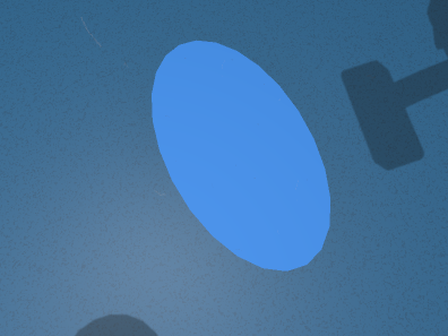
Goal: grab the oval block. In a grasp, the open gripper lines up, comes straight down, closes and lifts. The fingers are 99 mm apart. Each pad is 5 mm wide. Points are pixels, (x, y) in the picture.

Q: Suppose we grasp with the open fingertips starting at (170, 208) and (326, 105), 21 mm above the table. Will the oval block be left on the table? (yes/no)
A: no
